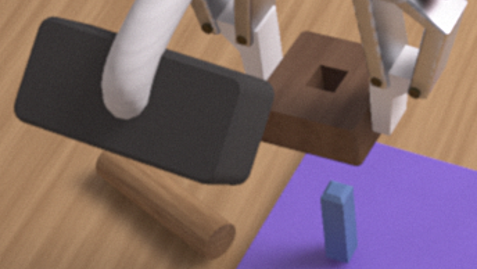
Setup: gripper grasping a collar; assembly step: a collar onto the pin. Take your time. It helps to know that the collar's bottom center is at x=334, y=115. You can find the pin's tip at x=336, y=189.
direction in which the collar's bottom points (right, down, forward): [0.07, 0.76, 0.64]
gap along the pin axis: 47 mm
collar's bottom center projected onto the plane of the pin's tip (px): x=341, y=192
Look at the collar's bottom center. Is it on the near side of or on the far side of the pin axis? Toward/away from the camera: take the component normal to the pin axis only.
near side
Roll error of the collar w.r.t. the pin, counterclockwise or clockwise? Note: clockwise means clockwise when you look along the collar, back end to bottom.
clockwise
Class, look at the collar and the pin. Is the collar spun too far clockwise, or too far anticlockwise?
clockwise
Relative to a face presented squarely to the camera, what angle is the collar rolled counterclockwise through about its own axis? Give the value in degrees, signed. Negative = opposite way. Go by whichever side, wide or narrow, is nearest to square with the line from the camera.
-35
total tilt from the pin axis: 5°
